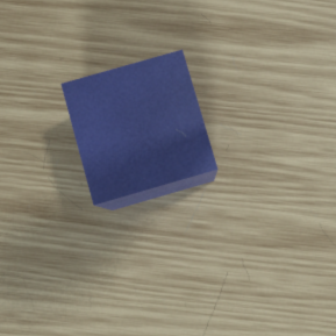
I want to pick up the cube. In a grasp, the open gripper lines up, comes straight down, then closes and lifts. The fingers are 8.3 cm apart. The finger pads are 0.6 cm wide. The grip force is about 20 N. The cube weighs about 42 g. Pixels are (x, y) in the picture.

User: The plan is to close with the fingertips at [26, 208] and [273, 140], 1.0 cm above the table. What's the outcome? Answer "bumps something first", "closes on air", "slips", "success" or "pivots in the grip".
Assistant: success
